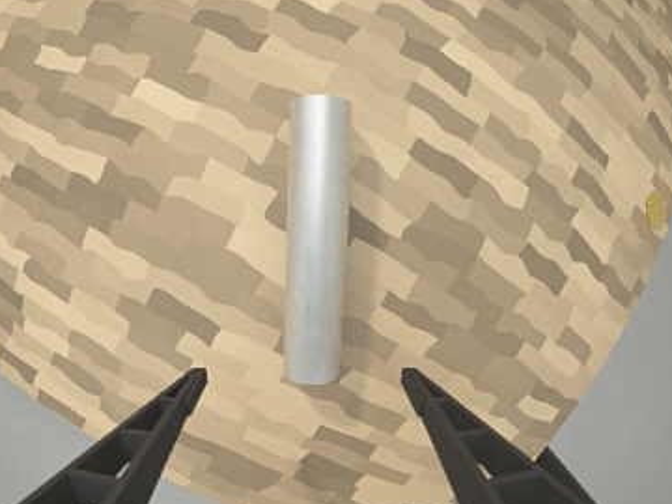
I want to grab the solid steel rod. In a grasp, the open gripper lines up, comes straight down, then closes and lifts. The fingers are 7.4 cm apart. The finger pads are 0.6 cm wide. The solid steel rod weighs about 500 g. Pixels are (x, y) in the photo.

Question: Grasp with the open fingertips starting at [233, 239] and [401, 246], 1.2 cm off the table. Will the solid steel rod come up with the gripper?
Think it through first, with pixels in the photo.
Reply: Way in: clear.
The fingers overlap it by 1.4 cm from their tips.
Width at the pads: 2.5 cm
Once gripped, the pads press on it head-on.
Weight: about 500 g
Center of mass: [316, 242], 0.0 cm horizontally from the middle of where it's gripped
The pads can hold that.
Answer: Yes
